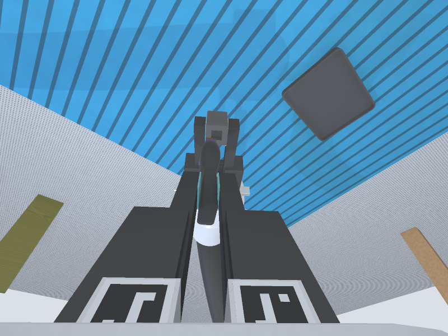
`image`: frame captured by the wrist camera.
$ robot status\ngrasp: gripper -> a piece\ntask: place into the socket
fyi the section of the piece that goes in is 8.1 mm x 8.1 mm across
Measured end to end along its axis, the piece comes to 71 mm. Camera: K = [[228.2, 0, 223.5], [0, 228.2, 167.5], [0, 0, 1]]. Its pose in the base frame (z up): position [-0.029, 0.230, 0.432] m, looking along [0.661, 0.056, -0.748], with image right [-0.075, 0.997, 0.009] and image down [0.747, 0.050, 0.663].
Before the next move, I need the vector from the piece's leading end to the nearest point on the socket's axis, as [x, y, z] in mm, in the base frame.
[2.1, 4.8, 0.1]
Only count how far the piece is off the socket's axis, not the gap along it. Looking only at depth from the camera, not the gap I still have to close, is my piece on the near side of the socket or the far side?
It's on the near side.
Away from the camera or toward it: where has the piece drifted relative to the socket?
Toward it
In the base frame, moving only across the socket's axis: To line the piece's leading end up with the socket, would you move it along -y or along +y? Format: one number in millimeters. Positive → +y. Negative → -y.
4.8
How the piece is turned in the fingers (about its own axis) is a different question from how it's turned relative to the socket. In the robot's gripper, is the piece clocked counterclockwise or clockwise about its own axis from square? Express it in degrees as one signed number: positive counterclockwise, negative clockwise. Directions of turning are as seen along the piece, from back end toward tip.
-6.5
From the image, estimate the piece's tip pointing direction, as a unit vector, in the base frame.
[0.05, -0.01, -1.00]
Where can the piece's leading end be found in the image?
(210, 141)
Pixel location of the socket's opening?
(216, 135)
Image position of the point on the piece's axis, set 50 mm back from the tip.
(208, 186)
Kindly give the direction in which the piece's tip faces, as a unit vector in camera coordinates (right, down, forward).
[-0.02, -0.62, 0.78]
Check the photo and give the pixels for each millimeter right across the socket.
1.2
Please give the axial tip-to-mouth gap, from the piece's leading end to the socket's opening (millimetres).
13.2 mm
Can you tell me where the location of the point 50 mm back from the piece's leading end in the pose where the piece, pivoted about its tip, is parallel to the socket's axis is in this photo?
(207, 186)
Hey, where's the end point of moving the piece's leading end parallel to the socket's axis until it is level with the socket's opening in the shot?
(210, 132)
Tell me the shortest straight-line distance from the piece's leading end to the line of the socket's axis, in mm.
5.2 mm
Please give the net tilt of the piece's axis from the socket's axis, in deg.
0.5 deg
